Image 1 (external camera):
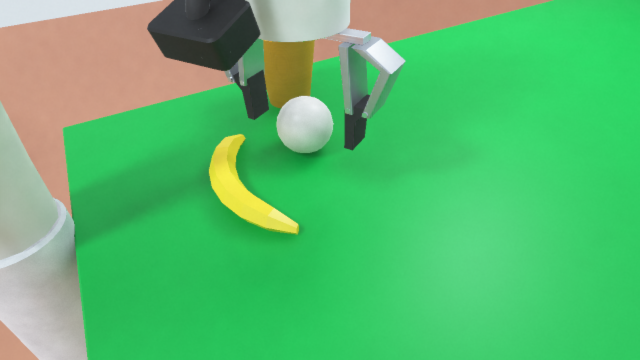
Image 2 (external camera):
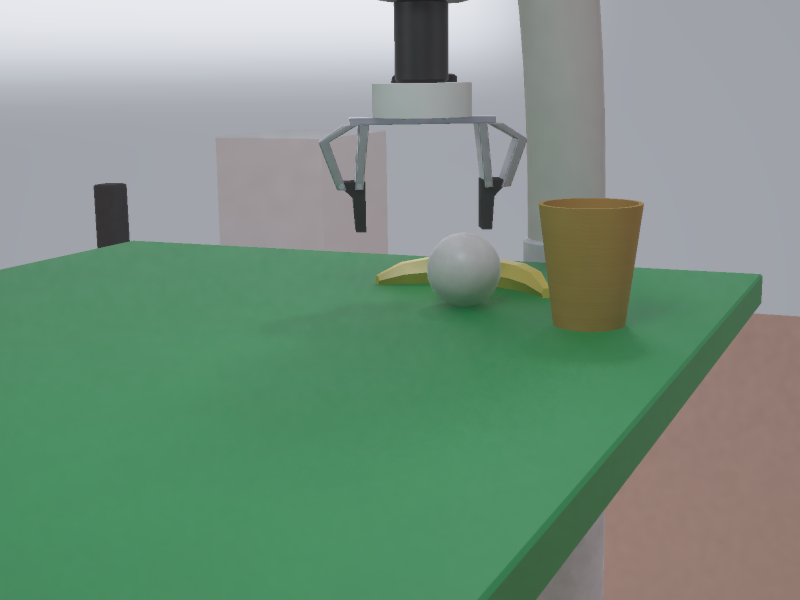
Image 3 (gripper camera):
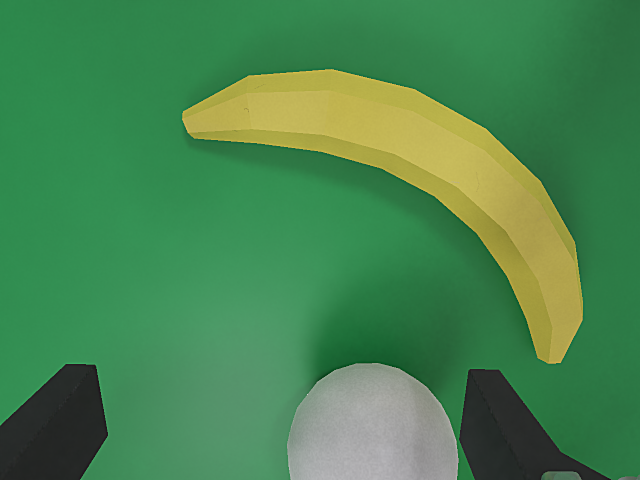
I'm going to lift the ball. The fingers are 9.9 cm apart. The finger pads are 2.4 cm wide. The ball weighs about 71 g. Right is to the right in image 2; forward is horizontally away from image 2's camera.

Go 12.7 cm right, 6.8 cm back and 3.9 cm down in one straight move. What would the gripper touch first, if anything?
The ball
